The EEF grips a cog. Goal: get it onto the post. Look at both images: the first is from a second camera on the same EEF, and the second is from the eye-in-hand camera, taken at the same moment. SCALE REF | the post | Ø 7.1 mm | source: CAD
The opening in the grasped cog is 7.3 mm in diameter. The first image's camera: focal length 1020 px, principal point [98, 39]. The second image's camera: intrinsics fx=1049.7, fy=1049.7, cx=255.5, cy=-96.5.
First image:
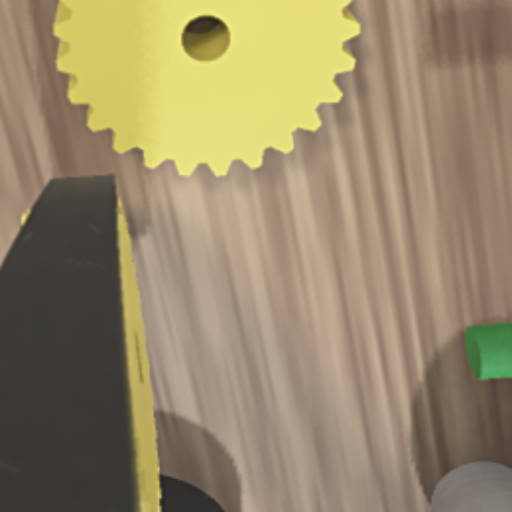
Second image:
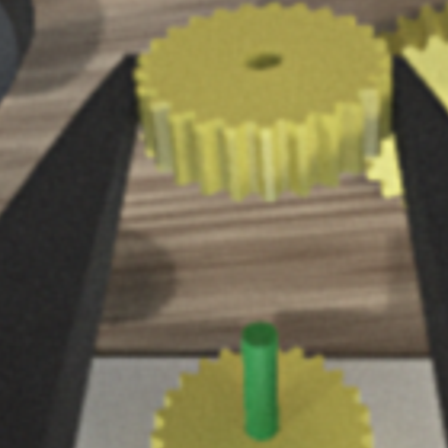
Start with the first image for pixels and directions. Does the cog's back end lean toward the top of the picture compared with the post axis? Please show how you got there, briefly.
Leading end at [138, 356]
10 mm back along its center line: [68, 365]
If it were straight, that would be at [68, 362]
The difference has a component of 2.5 px toward the bottom of the picture
At about 7.41 px/mm, that's 2.5 / 7.41 = 0.3 mm
Its back end leans asin(0.3 / 10) = 2° that way, so its leading end points toward the top of the picture
So: No
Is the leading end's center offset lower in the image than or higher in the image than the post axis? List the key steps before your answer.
Leading end at [138, 356], post at [473, 352]
Gap along the axis ≈ 45.8 mm
Pushed straight on, it lands at [468, 329]
Its miss has a component of 23.6 px toward the top of the picture
Scale that way ≈ 7.67 px/mm
Offset = 23.6 / 7.67 = 3.1 mm
So: Higher
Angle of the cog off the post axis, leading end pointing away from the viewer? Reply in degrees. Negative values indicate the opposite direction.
-1
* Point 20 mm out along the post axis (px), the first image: [326, 364]
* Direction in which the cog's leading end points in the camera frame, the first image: [0.99, -0.14, -0.07]
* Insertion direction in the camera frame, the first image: [0.99, -0.10, -0.06]
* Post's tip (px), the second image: [259, 334]
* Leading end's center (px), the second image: [266, 124]
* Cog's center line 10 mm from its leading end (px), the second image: [263, 75]
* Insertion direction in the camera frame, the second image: [0.02, 0.93, 0.36]
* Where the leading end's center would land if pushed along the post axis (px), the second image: [271, 326]
